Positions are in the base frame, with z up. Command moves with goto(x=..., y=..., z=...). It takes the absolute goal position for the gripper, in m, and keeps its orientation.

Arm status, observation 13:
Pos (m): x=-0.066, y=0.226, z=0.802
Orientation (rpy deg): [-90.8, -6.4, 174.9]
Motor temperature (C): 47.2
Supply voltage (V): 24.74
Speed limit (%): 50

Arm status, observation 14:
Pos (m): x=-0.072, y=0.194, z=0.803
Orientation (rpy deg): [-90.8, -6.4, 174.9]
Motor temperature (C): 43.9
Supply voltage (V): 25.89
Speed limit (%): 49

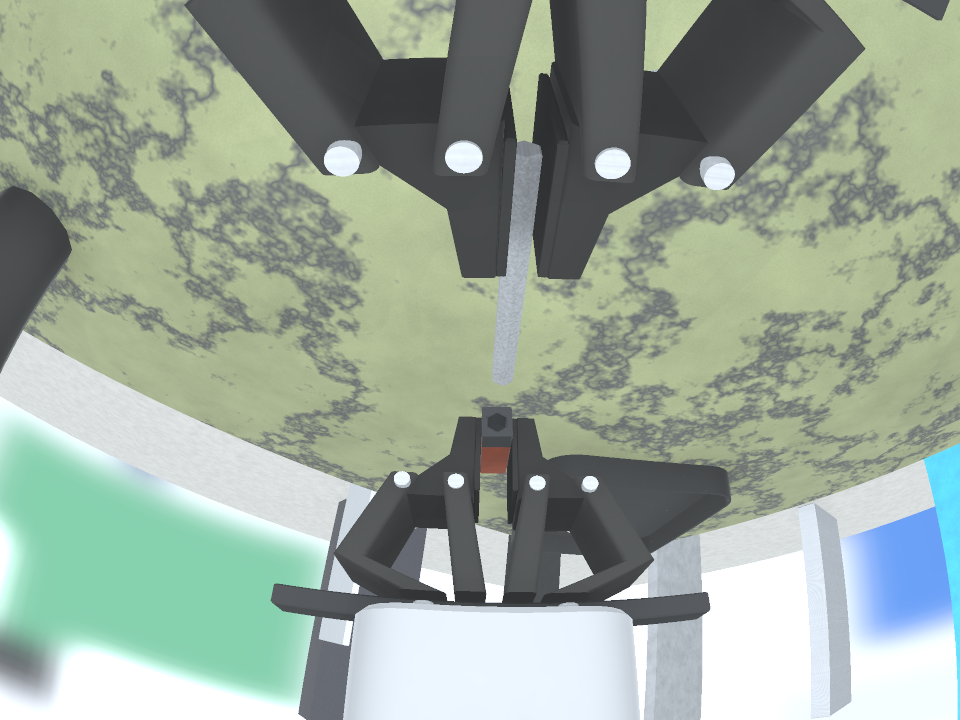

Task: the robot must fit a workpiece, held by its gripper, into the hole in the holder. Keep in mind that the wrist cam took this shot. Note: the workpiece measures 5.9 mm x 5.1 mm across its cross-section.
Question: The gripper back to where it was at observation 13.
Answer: goto(x=-0.066, y=0.226, z=0.802)
